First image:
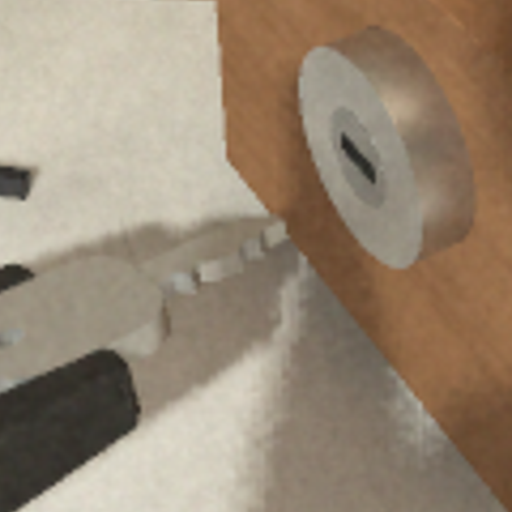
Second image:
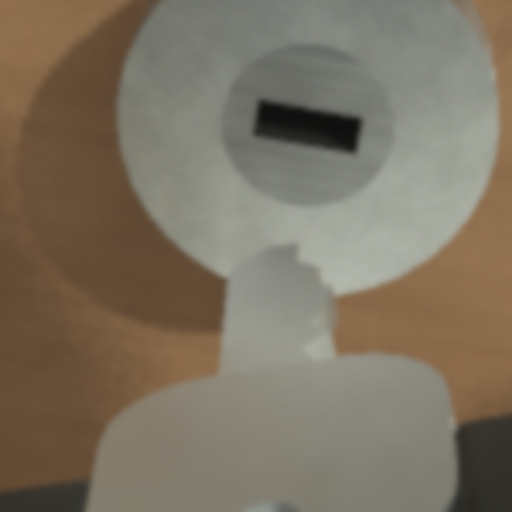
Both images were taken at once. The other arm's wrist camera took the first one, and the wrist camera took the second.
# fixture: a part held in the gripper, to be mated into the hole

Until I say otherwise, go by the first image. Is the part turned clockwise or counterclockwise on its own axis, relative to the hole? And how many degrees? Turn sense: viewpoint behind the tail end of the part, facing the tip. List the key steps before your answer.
Across its tip, its midline runs from [279, 216] to [283, 235]
Matched to the hole, that would run from [281, 218] to [281, 233]
So it's rolled about 20° counterclockwise
Answer: counterclockwise, 20 degrees
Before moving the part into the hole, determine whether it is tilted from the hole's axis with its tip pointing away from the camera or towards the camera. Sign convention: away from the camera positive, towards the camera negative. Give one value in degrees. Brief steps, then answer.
If it were straight, the part would be seen about 71° from end-on
It's seen about 70° from end-on
Its tail end leans 71 - 70 = 1° towards the camera, so its tip points away from the camera
Answer: +1
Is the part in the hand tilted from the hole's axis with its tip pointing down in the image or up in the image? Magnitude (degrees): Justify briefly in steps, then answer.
Tip at [281, 226]
30 mm back along its center line: [70, 323]
If it were straight, that would be at [67, 319]
The difference has a component of 5.2 px down in the image
At about 8.25 px/mm, that's 5.2 / 8.25 = 0.6 mm
Its tail end leans asin(0.6 / 30) = 1° that way, so its tip points up in the image
Answer: up, 1 degree
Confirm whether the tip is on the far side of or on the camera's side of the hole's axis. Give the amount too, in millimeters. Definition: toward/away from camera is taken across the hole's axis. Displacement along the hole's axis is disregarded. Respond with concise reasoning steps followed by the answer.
The first image: tip at [281, 226], hole at [357, 157]
The second image: tip at [285, 261], hole at [307, 126]
Let g be the gap along the axis, d the offset away from the first image's camera, and s the offset downward in the first image
s ≈ 4.1 mm
In the first image it looks 12.6 mm out along the axis: 0.93 g + 0.38 d = 12.6
In the second image it looks -0.7 mm across the axis (right is positive): -0.72 d + 0.7 s = -0.7
Solving: g = 11.5 mm, d = 5.0 mm
Answer: far side, 5.0 mm
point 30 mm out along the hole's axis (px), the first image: [149, 246]
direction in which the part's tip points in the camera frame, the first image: [0.83, -0.33, 0.45]
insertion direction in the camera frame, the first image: [0.85, -0.31, 0.42]
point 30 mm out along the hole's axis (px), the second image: [290, 299]
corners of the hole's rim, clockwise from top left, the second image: [258, 98], [364, 117], [356, 154], [252, 136]
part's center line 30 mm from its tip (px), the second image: [276, 474]
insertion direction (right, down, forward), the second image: [0.03, -0.50, 0.87]
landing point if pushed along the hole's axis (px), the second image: [292, 198]
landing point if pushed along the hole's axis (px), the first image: [357, 192]
